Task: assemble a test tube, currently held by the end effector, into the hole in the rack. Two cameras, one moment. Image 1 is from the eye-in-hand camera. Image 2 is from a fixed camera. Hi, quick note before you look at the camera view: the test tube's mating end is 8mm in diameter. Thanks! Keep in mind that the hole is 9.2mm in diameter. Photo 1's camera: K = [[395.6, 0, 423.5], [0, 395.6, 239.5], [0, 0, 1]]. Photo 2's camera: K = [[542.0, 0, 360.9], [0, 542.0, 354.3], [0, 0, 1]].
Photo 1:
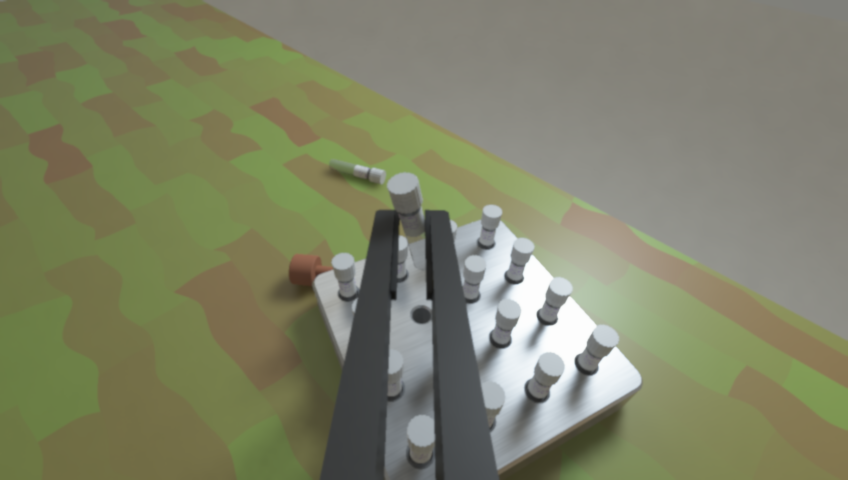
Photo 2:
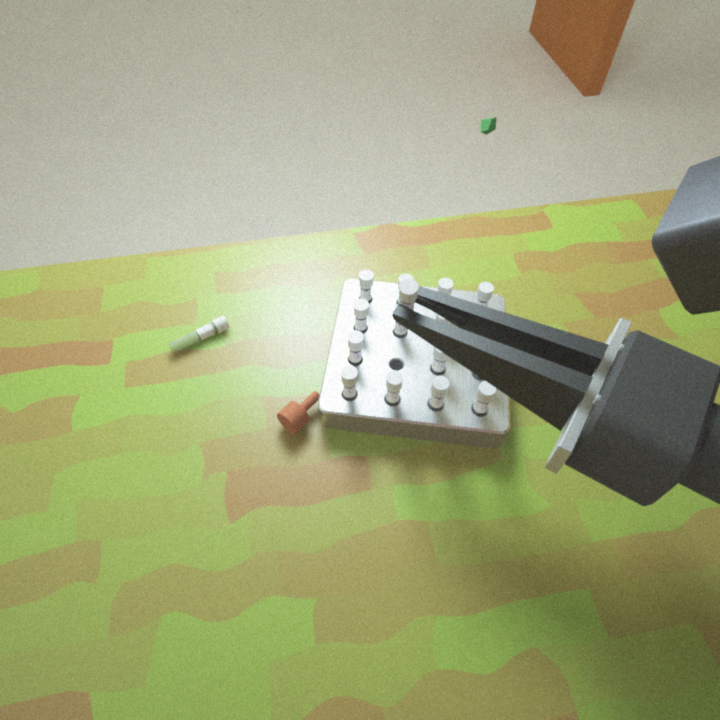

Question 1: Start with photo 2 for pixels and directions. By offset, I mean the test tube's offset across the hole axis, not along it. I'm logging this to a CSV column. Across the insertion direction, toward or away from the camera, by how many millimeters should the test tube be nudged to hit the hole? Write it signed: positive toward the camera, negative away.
-1
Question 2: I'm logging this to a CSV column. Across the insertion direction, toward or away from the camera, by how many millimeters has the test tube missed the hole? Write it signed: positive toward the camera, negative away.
1
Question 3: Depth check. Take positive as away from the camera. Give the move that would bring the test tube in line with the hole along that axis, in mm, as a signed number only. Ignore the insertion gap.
+1
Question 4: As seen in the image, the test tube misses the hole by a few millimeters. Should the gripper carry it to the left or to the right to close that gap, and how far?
To the left, 3 mm
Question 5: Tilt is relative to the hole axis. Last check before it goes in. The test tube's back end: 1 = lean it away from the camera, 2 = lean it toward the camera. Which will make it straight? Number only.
1
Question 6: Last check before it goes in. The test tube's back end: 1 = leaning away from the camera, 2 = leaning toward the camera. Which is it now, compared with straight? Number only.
2
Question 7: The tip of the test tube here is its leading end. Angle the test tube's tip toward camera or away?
toward
